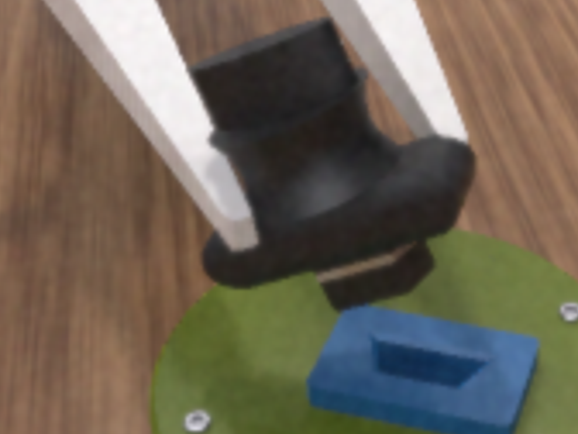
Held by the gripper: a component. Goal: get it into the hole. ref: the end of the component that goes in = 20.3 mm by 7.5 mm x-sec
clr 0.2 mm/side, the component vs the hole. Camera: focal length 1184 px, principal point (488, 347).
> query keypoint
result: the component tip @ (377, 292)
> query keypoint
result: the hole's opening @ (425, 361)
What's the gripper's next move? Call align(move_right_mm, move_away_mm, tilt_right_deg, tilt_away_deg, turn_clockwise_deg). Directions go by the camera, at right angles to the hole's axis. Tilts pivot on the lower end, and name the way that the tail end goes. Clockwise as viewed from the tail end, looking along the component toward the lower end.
align(7.4, -0.7, 21, -15, 7)
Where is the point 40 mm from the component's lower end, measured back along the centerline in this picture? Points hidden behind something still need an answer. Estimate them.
(270, 71)
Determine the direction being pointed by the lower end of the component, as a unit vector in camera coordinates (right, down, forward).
[0.36, 0.81, 0.47]
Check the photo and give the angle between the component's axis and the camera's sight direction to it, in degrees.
67°
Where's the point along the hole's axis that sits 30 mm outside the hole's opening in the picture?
(420, 224)
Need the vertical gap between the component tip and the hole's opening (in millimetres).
15.7 mm
